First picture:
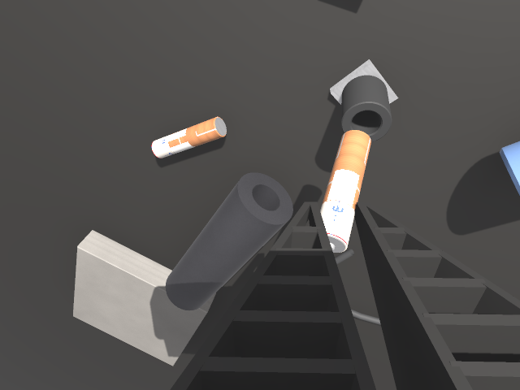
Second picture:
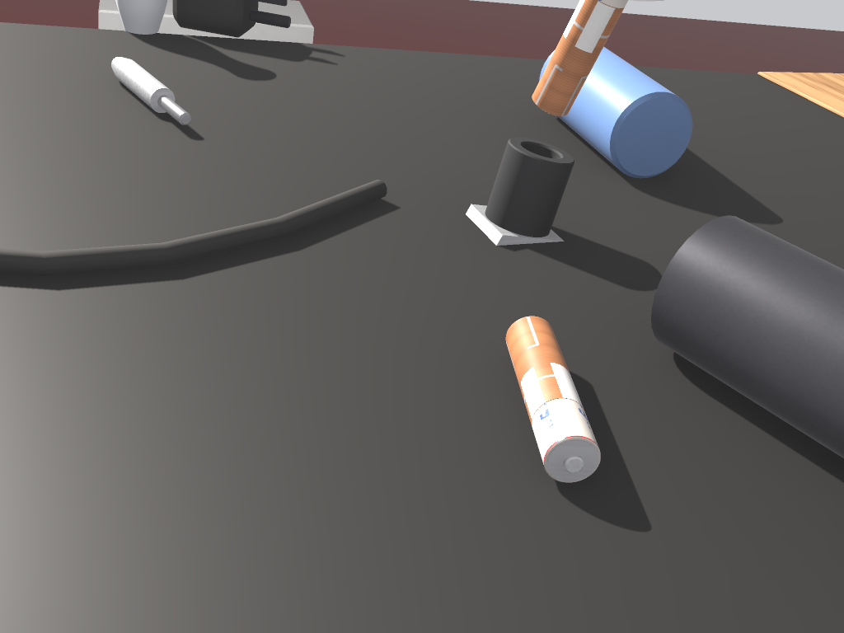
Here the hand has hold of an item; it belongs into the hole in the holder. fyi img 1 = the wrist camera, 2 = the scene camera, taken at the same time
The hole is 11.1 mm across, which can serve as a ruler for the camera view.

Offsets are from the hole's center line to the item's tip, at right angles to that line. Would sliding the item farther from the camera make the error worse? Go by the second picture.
No
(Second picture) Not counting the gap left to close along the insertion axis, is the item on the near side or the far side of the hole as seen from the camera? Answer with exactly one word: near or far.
near
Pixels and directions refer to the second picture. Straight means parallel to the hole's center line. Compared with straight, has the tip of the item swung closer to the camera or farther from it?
farther
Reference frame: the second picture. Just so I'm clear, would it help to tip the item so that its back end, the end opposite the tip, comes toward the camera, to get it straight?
No
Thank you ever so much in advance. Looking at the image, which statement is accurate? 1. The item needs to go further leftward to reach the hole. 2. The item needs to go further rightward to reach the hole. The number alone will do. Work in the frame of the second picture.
2
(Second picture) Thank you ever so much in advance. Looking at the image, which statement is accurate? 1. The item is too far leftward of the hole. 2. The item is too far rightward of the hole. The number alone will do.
1
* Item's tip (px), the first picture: (356, 140)
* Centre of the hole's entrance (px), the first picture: (366, 123)
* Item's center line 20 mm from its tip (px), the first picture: (345, 182)
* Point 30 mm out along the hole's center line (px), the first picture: (369, 174)
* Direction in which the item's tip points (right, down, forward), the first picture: [0.33, -0.78, 0.53]
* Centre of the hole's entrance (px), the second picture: (541, 150)
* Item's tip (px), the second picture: (549, 105)
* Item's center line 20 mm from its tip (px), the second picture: (584, 38)
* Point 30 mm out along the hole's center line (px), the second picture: (578, 41)
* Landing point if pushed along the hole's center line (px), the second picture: (534, 151)
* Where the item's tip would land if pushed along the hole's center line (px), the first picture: (355, 120)
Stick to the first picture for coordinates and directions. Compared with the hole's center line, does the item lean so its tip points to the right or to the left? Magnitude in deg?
12° right
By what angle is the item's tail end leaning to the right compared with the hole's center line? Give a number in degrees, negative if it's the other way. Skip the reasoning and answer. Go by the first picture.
-12
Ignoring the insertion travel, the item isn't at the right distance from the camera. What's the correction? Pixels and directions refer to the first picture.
Move it farther from the camera.
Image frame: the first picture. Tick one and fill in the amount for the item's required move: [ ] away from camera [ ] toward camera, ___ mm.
Away from camera, 2.0 mm
